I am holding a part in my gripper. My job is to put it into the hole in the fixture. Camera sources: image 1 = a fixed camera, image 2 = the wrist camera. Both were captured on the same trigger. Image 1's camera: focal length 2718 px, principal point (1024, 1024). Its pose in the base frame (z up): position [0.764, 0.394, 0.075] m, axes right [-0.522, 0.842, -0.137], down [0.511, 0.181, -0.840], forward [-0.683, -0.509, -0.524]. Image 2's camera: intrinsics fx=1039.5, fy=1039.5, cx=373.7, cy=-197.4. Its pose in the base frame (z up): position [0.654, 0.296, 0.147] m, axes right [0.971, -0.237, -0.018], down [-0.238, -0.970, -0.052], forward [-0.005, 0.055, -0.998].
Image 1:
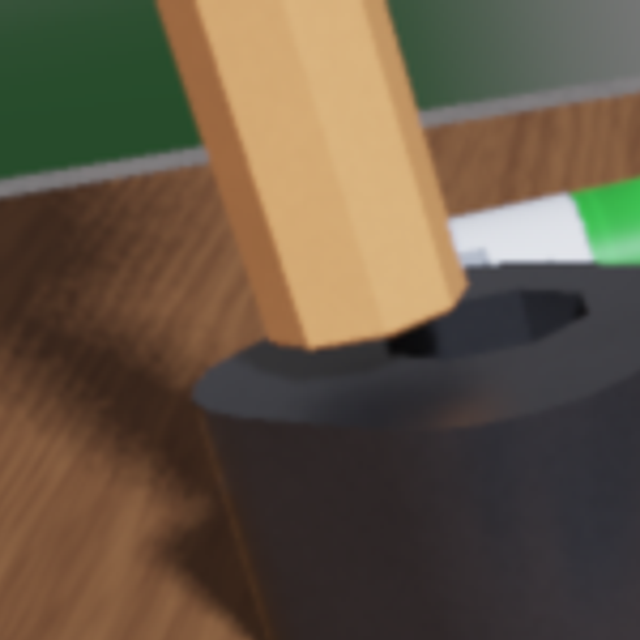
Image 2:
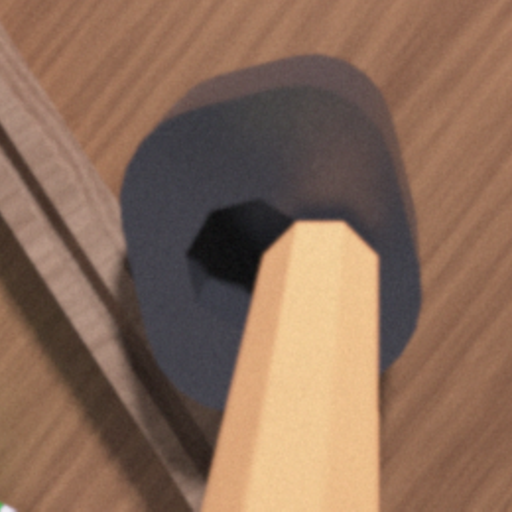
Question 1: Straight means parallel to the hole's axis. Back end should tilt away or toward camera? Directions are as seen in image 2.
toward

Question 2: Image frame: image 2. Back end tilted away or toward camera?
away

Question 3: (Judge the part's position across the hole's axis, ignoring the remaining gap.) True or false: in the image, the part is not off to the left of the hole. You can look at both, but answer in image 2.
True

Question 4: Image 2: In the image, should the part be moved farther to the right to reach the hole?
No

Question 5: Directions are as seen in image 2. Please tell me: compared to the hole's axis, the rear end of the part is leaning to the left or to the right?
Right

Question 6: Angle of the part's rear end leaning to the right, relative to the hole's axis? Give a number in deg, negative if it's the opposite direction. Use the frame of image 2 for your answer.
2
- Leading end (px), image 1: (370, 317)
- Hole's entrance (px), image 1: (486, 323)
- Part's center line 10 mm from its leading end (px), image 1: (325, 173)
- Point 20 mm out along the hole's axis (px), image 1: (415, 36)
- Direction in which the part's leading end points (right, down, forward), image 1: [0.19, 0.85, 0.50]
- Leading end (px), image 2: (320, 278)
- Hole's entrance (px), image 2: (249, 264)
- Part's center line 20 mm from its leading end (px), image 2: (309, 372)
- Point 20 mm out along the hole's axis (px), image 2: (221, 342)
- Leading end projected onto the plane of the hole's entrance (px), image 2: (322, 267)
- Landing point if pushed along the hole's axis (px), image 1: (382, 361)

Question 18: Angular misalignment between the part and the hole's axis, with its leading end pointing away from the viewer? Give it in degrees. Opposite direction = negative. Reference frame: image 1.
-2

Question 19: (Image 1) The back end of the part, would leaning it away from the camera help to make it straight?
No

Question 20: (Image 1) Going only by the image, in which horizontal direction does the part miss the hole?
Leftward
